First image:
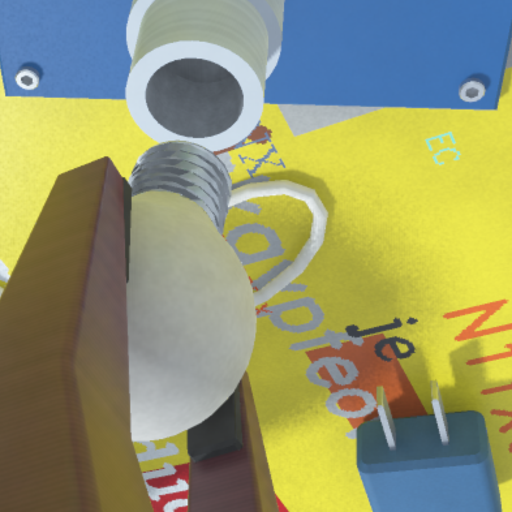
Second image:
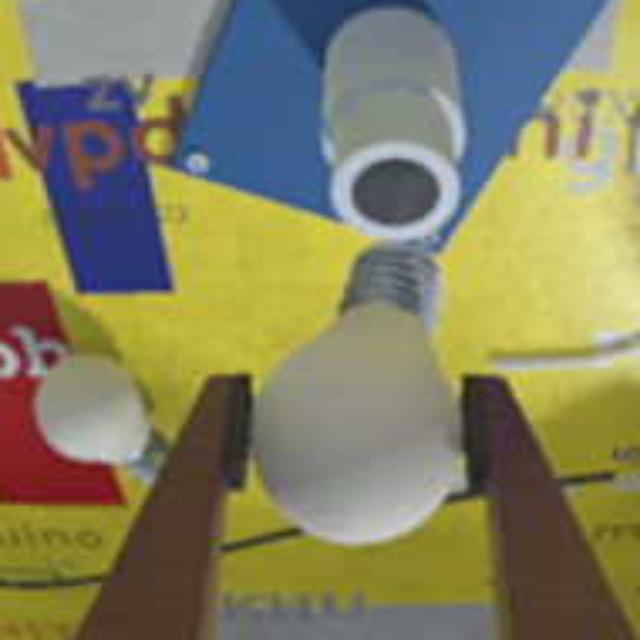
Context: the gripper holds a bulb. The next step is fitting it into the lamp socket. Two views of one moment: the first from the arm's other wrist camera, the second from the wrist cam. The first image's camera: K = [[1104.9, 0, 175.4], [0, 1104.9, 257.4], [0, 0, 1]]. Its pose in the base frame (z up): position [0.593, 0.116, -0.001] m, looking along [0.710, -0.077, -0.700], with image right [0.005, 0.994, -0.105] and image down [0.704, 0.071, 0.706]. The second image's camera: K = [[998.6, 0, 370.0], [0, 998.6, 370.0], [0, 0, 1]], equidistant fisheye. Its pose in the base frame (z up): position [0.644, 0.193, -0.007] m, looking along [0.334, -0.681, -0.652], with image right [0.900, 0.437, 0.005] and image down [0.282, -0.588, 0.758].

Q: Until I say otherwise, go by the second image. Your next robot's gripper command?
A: Tilt the bulb's tail end 11 degrees right, pivoting on its leading end. Then push it straight in.

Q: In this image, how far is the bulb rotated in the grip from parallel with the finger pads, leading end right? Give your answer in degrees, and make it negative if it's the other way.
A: 11
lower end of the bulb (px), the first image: (182, 183)
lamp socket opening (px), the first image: (194, 99)
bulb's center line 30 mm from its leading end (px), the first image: (136, 318)
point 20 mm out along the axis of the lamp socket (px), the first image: (180, 190)
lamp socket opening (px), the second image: (395, 193)
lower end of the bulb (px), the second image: (398, 274)
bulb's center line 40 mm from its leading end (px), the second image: (340, 498)
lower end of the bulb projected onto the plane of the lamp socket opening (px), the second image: (395, 192)
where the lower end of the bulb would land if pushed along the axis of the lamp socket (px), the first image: (195, 98)

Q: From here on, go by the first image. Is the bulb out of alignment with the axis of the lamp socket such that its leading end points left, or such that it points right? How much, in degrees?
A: right, 5 degrees
